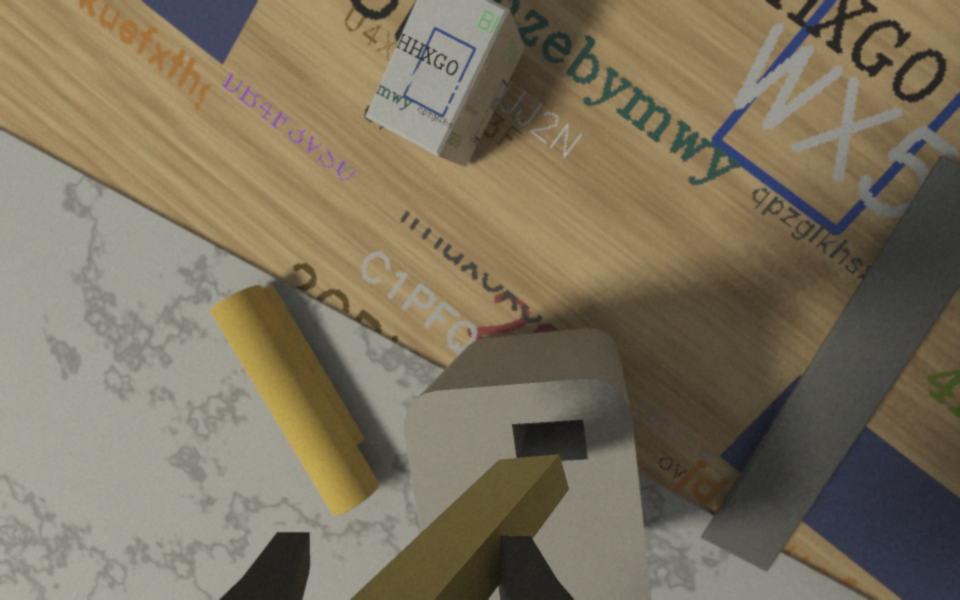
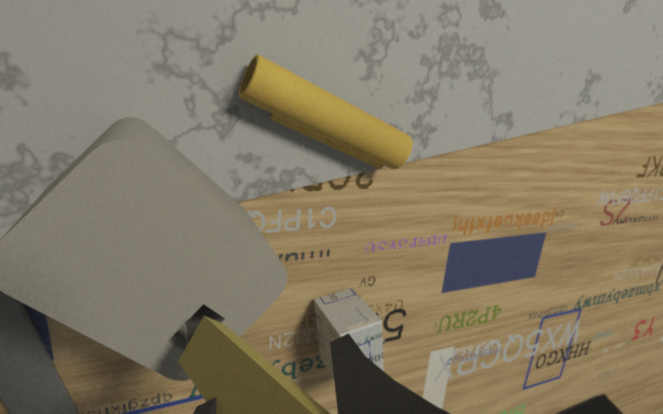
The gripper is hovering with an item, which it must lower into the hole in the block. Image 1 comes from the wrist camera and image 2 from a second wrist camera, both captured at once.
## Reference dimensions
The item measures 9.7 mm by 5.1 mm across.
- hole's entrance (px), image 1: [549, 441]
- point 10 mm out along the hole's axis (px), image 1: [544, 468]
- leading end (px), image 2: [202, 342]
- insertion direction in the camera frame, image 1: [0.20, -0.16, 0.97]
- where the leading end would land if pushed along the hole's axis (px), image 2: [198, 320]
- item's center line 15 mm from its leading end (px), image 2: [229, 372]
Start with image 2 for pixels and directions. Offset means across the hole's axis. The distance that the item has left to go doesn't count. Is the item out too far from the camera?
No
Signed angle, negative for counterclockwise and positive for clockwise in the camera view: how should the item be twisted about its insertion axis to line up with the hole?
8.9°
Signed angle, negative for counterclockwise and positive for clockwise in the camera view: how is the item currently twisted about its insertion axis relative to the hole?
-8.9°
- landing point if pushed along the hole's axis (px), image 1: [538, 451]
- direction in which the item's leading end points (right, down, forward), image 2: [-0.57, -0.08, 0.82]
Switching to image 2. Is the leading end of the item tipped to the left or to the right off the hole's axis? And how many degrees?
left, 13.2°
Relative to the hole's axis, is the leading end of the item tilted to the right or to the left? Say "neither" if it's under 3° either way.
left
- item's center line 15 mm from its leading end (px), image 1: [484, 528]
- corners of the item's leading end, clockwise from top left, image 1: [499, 459], [559, 454], [569, 489], [508, 492]
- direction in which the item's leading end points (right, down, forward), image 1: [0.48, -0.19, 0.86]
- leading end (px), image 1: [533, 473]
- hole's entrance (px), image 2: [196, 329]
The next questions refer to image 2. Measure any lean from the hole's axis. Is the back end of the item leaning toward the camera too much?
Yes
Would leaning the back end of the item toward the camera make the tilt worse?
Yes
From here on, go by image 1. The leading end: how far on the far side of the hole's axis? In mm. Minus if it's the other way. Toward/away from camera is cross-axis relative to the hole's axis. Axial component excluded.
1.9
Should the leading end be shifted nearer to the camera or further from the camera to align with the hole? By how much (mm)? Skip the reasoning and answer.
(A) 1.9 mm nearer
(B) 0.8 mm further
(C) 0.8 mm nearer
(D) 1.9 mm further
A
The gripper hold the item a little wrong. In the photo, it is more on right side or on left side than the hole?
Left side
